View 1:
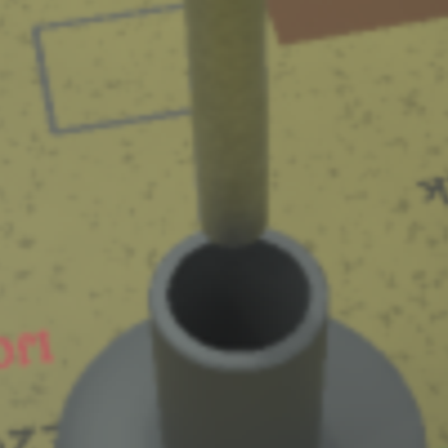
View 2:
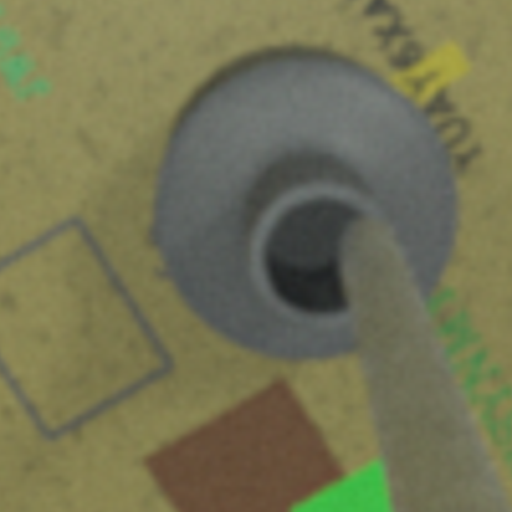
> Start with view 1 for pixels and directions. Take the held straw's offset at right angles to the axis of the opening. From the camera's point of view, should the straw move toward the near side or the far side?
Toward the near side.

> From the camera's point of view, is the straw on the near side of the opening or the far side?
The far side.

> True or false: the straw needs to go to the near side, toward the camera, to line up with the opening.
True

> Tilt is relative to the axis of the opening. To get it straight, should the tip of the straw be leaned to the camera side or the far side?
Lean it 2° to the camera side.

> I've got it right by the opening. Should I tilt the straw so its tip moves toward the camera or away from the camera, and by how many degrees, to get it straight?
Tip toward the camera, 2°
